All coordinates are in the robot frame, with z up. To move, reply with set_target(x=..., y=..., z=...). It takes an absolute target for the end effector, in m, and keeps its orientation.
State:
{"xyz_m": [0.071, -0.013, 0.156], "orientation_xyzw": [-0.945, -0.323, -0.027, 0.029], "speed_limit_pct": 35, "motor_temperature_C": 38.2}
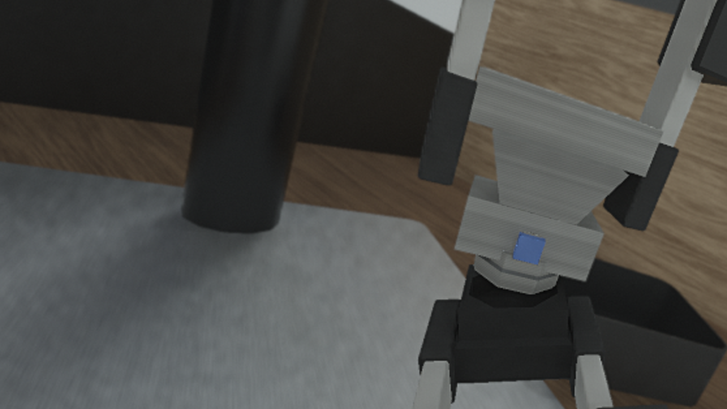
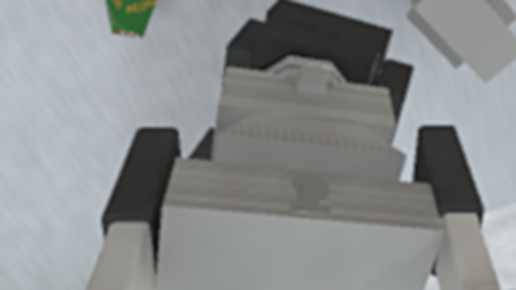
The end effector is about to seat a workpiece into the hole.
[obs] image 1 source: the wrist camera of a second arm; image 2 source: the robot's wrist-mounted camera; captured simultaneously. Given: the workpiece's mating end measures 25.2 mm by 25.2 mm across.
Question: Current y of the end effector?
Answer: -0.013 m
